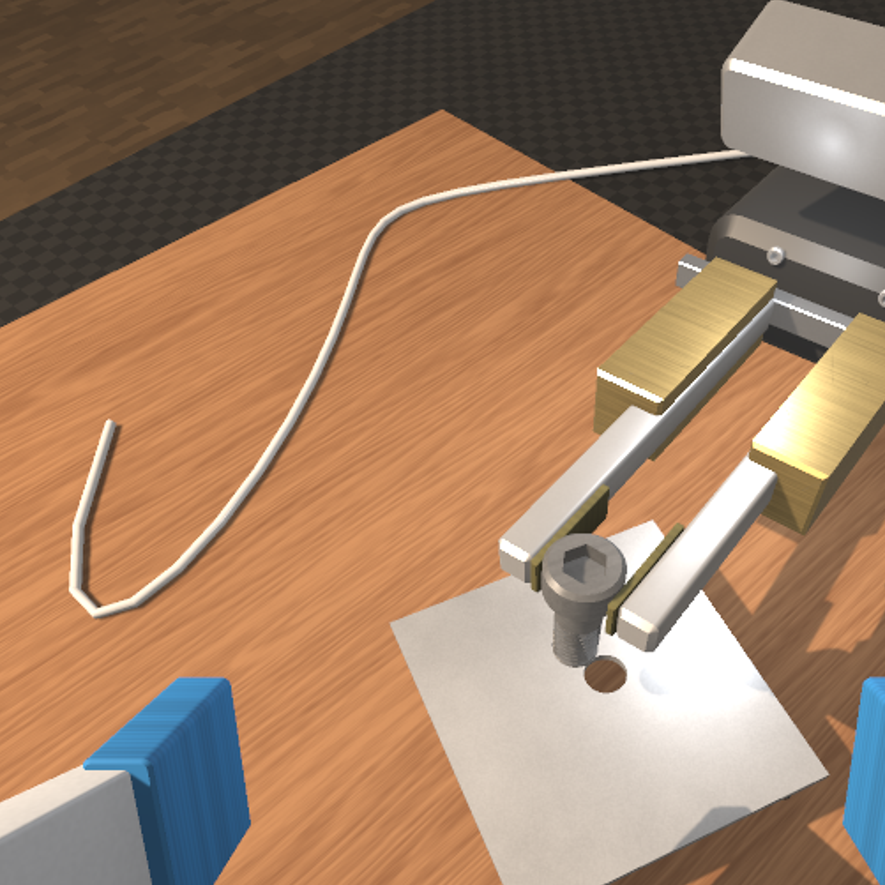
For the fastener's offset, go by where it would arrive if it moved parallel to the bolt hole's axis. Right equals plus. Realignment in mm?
8.6 mm

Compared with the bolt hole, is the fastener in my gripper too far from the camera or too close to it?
It's too close to the camera.

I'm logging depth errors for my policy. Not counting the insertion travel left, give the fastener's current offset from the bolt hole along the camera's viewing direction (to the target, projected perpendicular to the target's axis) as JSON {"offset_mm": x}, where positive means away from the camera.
{"offset_mm": -6.6}

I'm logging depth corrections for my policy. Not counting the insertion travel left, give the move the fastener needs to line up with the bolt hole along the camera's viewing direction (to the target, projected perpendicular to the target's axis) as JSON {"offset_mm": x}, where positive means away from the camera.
{"offset_mm": 6.6}

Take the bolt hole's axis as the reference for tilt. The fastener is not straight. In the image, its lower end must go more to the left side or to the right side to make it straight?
right
